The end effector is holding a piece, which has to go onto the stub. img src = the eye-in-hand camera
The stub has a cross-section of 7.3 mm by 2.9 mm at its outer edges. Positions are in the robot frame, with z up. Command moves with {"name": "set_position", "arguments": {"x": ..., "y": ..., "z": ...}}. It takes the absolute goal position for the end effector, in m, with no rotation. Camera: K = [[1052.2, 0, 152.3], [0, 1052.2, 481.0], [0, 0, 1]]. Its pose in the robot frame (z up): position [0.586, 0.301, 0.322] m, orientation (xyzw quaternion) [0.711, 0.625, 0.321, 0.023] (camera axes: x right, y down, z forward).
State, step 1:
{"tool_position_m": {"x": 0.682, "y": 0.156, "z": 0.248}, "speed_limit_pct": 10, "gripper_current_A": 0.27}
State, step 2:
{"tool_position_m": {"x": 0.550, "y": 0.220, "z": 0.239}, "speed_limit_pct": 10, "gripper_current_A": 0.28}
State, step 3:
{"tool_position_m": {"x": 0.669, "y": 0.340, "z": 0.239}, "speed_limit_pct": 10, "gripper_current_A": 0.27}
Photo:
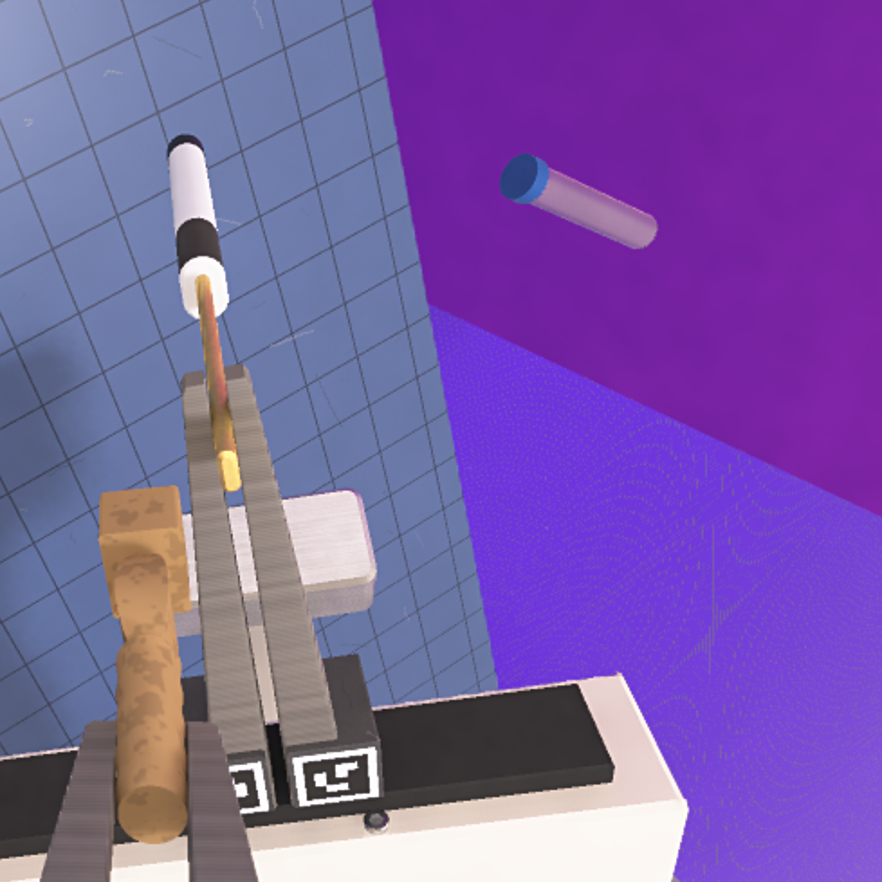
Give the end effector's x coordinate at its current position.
0.669 m
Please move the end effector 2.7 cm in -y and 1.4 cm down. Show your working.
Now at {"x": 0.669, "y": 0.340, "z": 0.239}
Move by {"x": 0.000, "y": -0.027, "z": -0.014}
x: 0.669 + 0.000 = 0.669
y: 0.340 - 0.027 = 0.313
z: 0.239 - 0.014 = 0.225
Answer: {"name": "set_position", "arguments": {"x": 0.669, "y": 0.313, "z": 0.225}}
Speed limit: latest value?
10%
